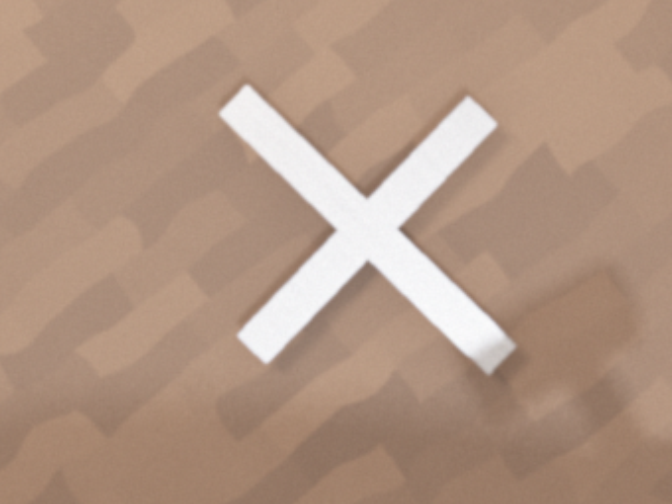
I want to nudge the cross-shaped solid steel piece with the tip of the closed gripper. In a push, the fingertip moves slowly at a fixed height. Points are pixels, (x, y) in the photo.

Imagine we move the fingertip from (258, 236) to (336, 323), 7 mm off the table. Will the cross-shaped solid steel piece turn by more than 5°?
Yes.
